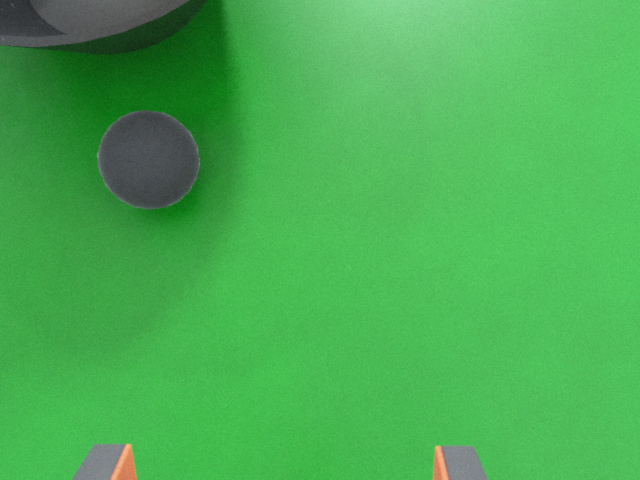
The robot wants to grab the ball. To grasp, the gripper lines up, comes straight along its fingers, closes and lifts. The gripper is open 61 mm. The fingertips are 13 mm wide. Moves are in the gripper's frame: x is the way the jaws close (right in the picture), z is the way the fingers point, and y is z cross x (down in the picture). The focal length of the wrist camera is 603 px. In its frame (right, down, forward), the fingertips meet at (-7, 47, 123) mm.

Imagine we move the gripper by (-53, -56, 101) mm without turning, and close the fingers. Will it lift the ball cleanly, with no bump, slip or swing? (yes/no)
no

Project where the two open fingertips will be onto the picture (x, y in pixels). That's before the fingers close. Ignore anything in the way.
(44, 104) and (231, 103)

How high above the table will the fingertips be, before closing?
36 mm
